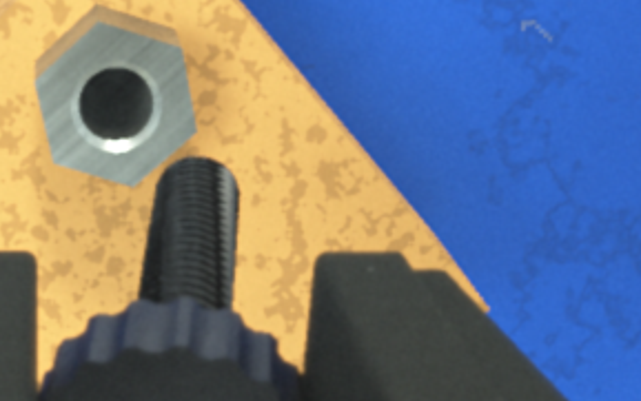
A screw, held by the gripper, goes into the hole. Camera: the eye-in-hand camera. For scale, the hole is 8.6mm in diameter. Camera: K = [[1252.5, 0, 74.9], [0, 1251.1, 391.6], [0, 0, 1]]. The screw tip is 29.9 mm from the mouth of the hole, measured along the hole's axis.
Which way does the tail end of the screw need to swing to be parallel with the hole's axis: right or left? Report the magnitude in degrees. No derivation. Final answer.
10° right

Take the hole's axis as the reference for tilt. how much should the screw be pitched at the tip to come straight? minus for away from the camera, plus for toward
-6°
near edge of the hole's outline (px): [107, 70]
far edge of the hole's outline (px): [124, 142]
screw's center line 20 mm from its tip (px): [184, 308]
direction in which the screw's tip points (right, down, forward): [0.13, -0.59, 0.80]
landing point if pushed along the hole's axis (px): [171, 106]
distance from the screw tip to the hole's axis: 6.3 mm
